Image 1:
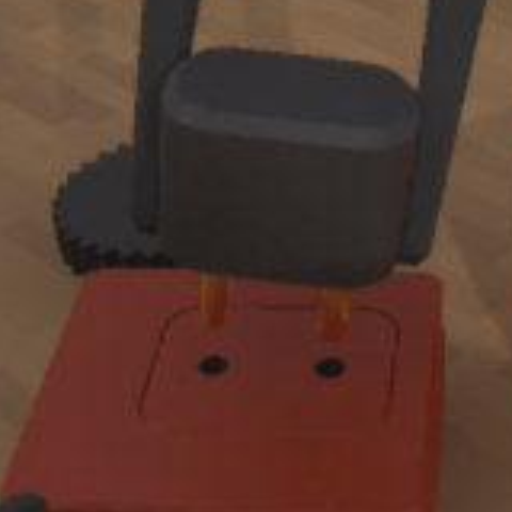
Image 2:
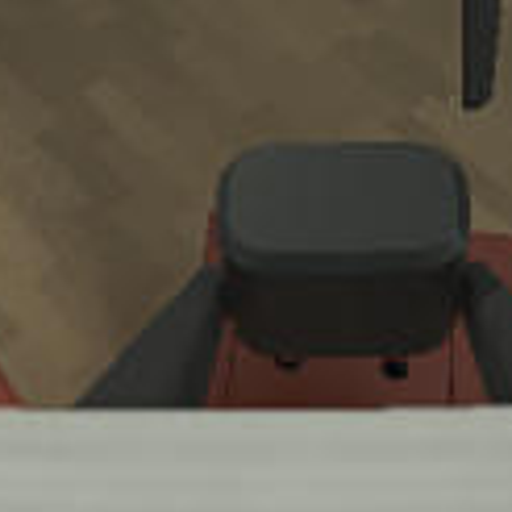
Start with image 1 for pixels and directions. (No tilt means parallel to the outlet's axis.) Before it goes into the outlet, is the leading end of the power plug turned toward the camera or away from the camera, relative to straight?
away

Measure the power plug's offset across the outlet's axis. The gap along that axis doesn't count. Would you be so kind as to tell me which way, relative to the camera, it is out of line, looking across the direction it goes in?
Away from the camera

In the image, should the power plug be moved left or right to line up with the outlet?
Left

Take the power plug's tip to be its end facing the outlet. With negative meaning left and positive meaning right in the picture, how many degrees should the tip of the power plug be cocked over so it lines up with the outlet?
9°
